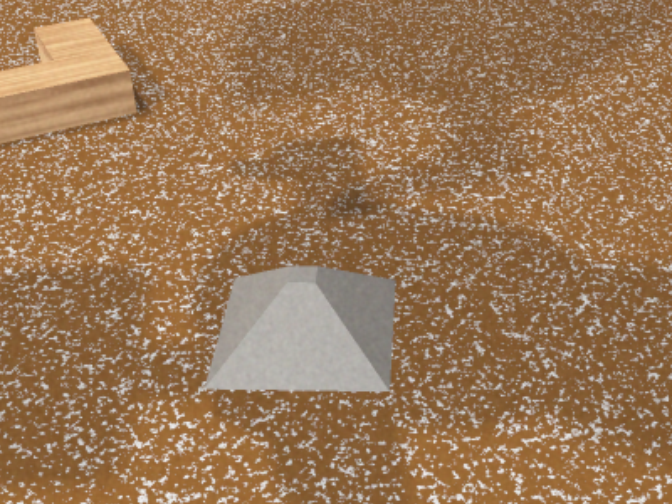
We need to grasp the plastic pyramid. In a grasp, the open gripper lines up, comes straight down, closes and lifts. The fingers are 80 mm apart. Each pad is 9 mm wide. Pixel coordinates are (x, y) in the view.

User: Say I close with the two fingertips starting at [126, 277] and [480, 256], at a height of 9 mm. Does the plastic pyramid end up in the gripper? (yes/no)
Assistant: no
